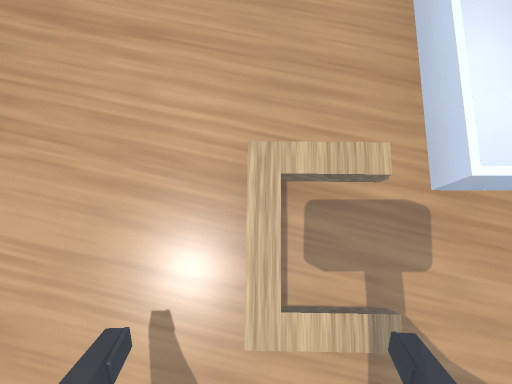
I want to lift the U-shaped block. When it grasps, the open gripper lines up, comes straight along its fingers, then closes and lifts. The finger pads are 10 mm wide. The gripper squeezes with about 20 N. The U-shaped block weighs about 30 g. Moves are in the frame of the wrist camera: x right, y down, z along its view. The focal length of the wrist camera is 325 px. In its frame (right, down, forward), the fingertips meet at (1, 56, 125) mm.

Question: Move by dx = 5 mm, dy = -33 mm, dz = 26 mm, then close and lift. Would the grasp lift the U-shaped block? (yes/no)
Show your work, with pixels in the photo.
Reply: Open fingertips: (164, 239) and (377, 242)
Their height above the table: 11 mm
Way in: clear.
The fingers overlap it by 10 mm from their tips.
Width at the pads: 15 mm
Once gripped, the pads press on it head-on.
Weight: about 30 g
Center of mass: (300, 241)
The pads can hold that.
Answer: yes

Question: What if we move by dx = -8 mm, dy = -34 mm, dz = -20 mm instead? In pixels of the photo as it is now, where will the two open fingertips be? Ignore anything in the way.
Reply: (84, 258) and (391, 262)
